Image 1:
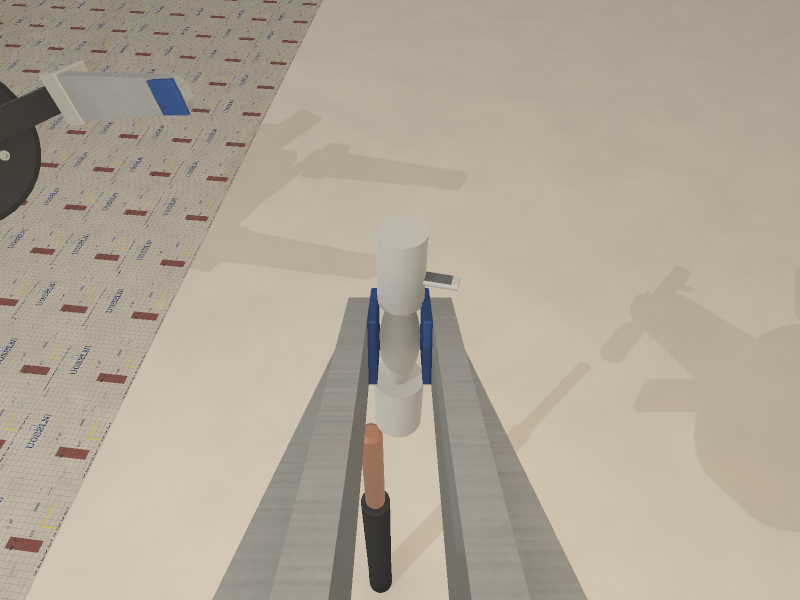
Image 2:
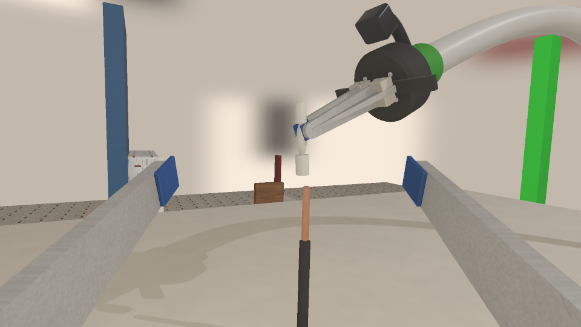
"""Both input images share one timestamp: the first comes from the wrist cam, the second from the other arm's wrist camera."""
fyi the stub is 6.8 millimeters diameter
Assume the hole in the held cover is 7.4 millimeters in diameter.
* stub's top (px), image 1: (370, 431)
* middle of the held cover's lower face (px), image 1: (397, 417)
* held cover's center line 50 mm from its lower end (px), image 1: (401, 287)
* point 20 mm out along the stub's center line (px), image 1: (368, 394)
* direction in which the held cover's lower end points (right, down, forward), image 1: [-0.02, 0.70, 0.71]
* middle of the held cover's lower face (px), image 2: (302, 174)
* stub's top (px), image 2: (306, 186)
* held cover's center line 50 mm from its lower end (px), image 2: (301, 120)
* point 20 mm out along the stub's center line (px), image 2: (307, 164)
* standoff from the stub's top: 9.5 mm
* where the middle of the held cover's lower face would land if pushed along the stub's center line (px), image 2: (302, 184)
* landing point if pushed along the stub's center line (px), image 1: (397, 434)
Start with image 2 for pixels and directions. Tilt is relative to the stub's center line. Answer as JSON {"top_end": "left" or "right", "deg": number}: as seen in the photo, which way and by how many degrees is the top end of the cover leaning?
{"top_end": "left", "deg": 3}
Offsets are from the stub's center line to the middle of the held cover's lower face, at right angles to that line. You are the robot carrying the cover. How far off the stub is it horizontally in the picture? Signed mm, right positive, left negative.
-3.9 mm
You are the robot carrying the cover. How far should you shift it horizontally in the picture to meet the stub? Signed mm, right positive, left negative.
+3.9 mm
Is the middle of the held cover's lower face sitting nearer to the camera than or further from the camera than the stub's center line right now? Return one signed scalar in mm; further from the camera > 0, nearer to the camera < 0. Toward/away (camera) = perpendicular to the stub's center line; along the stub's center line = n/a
+6.8
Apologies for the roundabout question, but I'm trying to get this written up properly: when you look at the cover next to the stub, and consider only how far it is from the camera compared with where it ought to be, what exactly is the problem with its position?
It's too far from the camera
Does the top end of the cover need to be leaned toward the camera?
No
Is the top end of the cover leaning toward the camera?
Yes
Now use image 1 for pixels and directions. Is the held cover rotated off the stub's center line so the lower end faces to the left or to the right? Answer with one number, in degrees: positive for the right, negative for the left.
-1
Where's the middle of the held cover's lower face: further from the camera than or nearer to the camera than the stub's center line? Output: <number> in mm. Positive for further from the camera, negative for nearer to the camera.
-1.3
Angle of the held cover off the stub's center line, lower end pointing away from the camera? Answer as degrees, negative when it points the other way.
-4
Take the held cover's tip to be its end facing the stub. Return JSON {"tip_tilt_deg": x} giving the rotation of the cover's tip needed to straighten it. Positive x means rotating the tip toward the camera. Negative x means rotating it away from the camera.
{"tip_tilt_deg": -4}
